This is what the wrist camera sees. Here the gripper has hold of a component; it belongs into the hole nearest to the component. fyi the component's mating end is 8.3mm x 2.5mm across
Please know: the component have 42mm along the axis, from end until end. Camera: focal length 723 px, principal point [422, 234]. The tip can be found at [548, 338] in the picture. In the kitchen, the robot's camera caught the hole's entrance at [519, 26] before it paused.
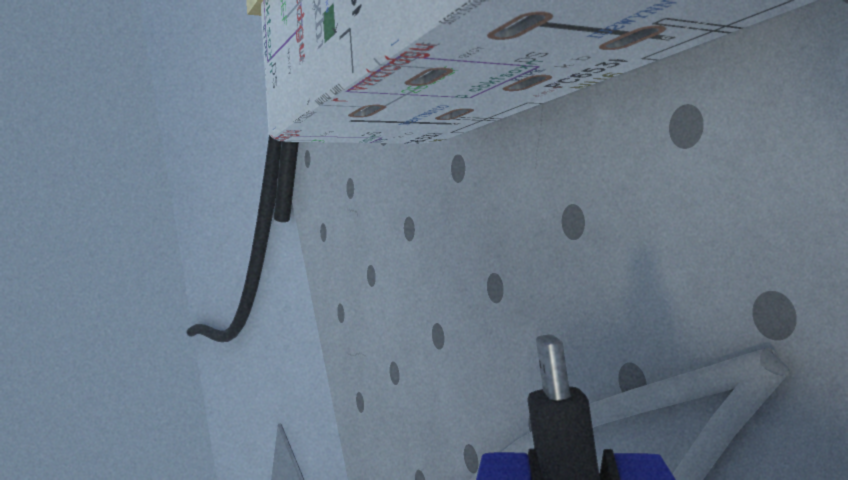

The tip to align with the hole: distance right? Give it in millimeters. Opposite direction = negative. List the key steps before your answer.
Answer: Tip at [548, 338], hole at [519, 26]
Gap along the axis ≈ 38.4 mm
Pushed straight in, it lands at [525, 31]
Its miss has a component of 5.9 px right
Scale that way ≈ 8.17 px/mm
Offset = 5.9 / 8.17 = 0.7 mm
Final answer: -0.7
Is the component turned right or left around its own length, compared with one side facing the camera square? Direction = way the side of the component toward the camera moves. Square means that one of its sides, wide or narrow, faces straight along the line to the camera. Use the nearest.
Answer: right
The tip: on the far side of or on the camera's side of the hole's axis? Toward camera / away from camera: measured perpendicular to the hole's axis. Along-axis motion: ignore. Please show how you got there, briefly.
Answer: Tip at [548, 338], hole at [519, 26]
Gap along the axis ≈ 38.4 mm
Pushed straight in, it lands at [525, 31]
Its miss has a component of 6.1 px away from the camera
Scale that way ≈ 2.48 px/mm
Offset = 6.1 / 2.48 = 2.5 mm
Final answer: far side
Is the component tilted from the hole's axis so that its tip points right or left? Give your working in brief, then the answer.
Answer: Tip at [548, 338]
10 mm back along its center line: [559, 419]
If it were straight, that would be at [554, 419]
The difference has a component of 5.4 px right
At about 8.24 px/mm, that's 5.4 / 8.24 = 0.7 mm
Its back end leans asin(0.7 / 10) = 4° that way, so its tip points left
Final answer: left
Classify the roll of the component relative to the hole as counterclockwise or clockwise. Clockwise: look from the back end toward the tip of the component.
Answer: counterclockwise
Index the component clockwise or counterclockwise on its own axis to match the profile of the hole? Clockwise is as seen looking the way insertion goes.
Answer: clockwise
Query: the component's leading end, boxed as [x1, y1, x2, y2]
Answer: [535, 334, 562, 342]
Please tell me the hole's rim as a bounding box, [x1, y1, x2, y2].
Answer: [494, 14, 545, 37]
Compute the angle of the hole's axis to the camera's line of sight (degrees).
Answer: 73°
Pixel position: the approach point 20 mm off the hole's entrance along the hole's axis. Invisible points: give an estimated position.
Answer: [531, 188]
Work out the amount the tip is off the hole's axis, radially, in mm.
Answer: 2.6 mm
